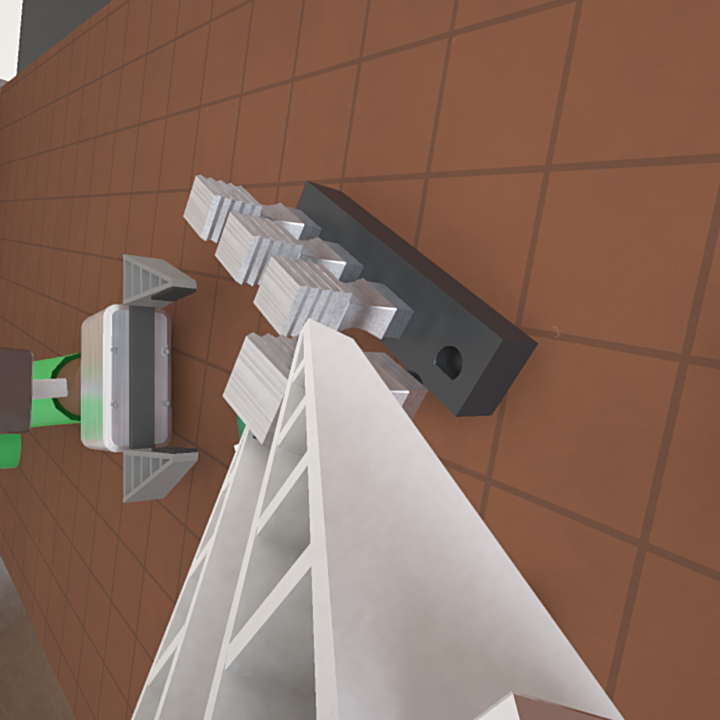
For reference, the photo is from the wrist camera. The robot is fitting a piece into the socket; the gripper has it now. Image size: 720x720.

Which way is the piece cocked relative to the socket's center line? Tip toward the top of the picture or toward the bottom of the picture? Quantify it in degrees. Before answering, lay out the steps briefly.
Tip at (410, 387)
50 mm back along its center line: (285, 388)
If it were straight, that would be at (275, 384)
The difference has a component of 3.3 px toward the bottom of the picture
At about 3.97 px/mm, that's 3.3 / 3.97 = 0.8 mm
Its rear end leans asin(0.8 / 50) = 1° that way, so its tip points toward the top of the picture
Final answer: Up, 1 degree
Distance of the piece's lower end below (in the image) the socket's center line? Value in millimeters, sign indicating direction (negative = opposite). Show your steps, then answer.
Tip at (410, 387), socket at (448, 363)
Gap along the axis ≈ 24.6 mm
Pushed straight in, it lands at (459, 387)
Its miss has a component of 24.2 px toward the bottom of the picture
Scale that way ≈ 2.92 px/mm
Offset = 24.2 / 2.92 = 8.3 mm
Final answer: 8.3
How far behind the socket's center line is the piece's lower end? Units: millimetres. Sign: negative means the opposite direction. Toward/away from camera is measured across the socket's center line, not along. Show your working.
Tip at (410, 387), socket at (448, 363)
Gap along the axis ≈ 24.6 mm
Pushed straight in, it lands at (459, 387)
Its miss has a component of 12.3 px toward the viewer
Scale that way ≈ 2.31 px/mm
Offset = 12.3 / 2.31 = 5.3 mm
Final answer: -5.3
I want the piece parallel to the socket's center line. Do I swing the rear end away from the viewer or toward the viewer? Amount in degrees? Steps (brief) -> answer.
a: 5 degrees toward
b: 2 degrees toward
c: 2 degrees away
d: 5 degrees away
Tip at (410, 387)
50 mm back along its center line: (285, 388)
If it were straight, that would be at (275, 384)
The difference has a component of 9.1 px toward the viewer
At about 2.27 px/mm, that's 9.1 / 2.27 = 4.0 mm
Its rear end leans asin(4.0 / 50) = 5° that way, so its tip points away from the viewer
Final answer: d
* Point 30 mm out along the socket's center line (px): (386, 359)
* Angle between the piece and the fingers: 56 degrees
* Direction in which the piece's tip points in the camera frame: [0.69, 0.02, 0.72]
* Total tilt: 5 degrees
